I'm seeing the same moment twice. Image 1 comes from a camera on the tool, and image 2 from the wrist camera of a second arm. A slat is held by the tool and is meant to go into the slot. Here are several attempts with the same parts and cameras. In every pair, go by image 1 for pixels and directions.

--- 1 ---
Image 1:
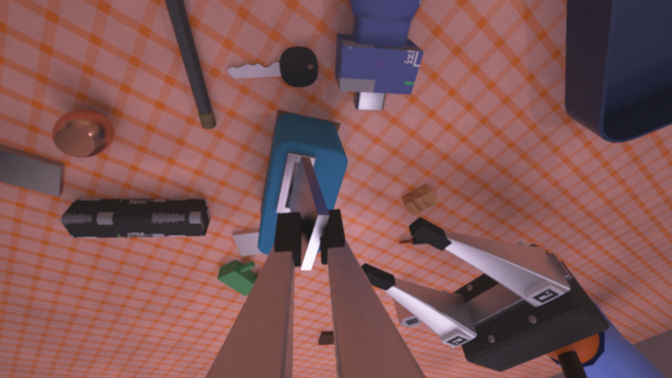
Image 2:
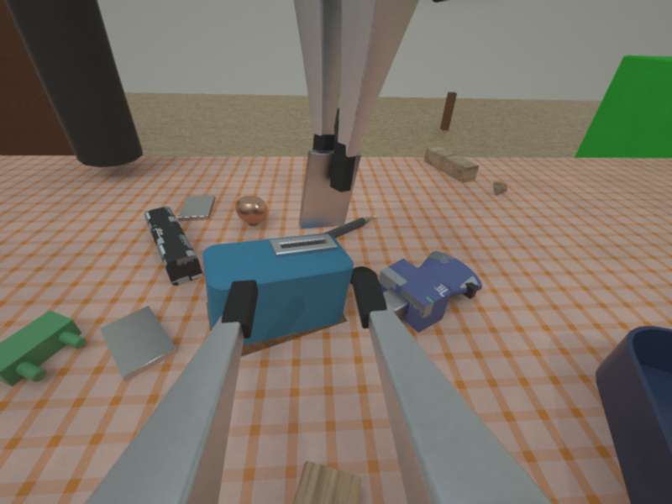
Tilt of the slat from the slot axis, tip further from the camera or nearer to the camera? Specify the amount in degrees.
Nearer, 1°

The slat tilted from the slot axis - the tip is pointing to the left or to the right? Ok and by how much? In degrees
Left, 5°

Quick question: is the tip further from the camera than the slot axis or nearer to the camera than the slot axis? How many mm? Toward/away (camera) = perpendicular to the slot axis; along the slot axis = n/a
Nearer, 10.8 mm
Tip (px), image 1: (298, 181)

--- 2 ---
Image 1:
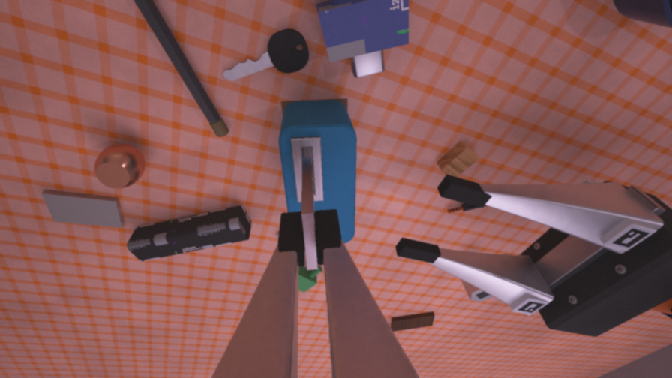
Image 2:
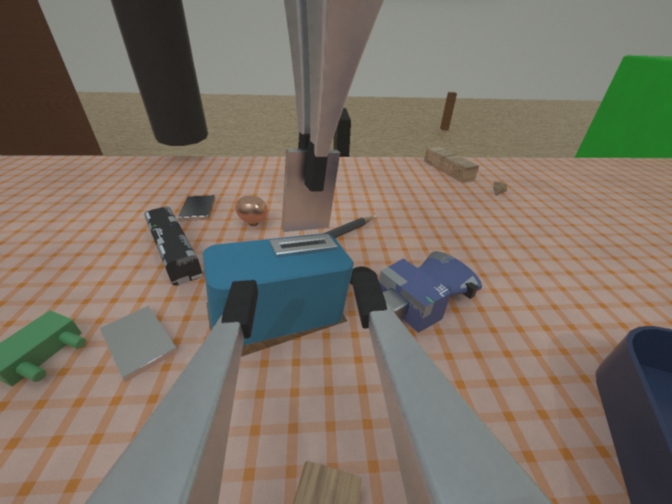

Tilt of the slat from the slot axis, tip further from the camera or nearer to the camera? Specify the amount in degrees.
0°

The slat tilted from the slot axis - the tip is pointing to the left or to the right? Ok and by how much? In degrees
0°

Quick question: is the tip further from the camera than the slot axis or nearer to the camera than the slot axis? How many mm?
0.0 mm
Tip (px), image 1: (308, 182)

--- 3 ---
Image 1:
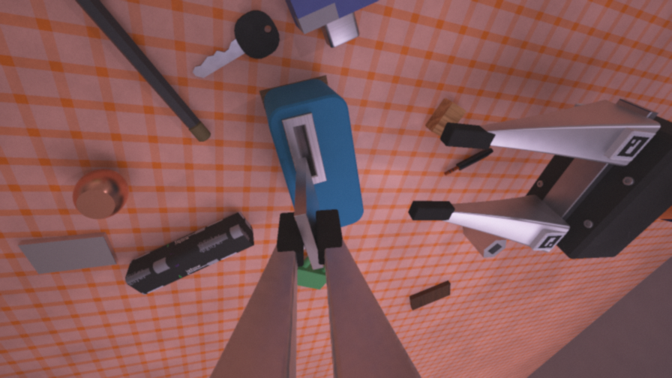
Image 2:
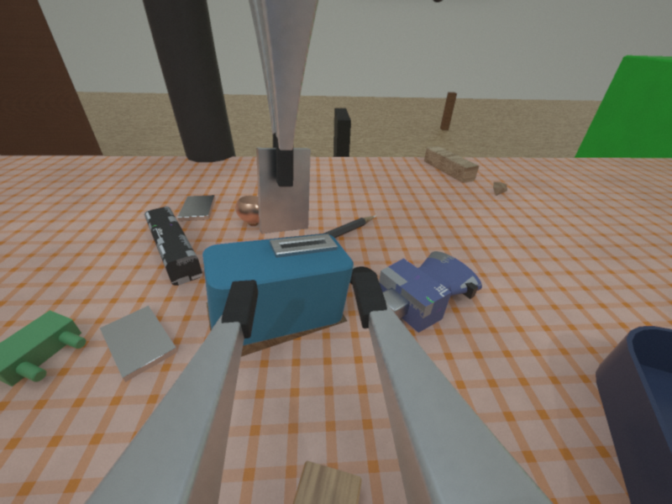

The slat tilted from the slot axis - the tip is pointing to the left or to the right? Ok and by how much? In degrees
Right, 10°

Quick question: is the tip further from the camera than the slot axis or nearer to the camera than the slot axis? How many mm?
Further, 12.2 mm
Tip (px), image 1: (308, 182)

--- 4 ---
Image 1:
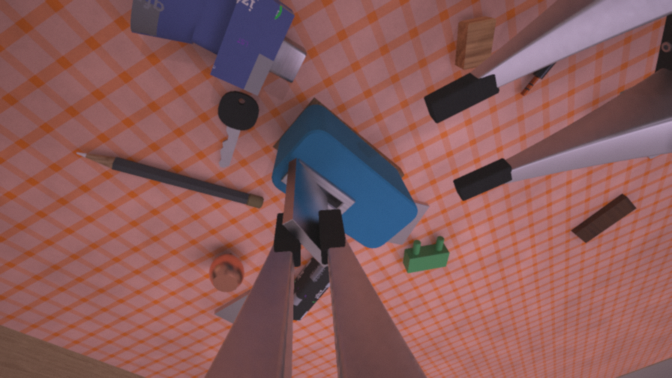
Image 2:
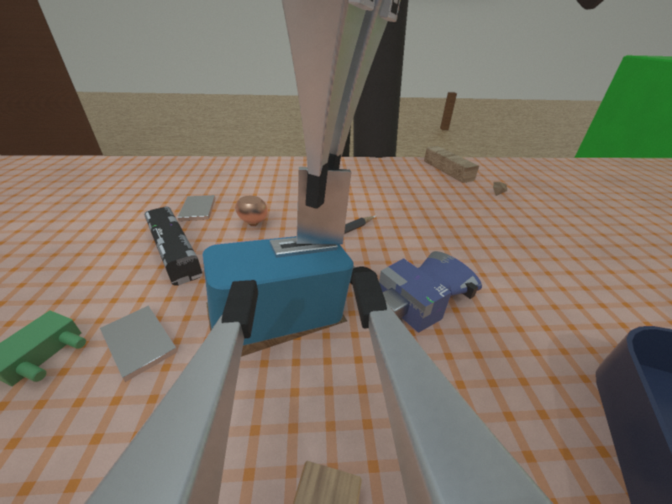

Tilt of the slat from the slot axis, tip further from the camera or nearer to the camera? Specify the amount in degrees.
Nearer, 3°

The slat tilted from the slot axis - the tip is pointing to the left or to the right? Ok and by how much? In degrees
0°

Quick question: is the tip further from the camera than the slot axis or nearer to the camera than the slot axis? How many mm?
Nearer, 8.3 mm
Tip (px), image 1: (308, 180)
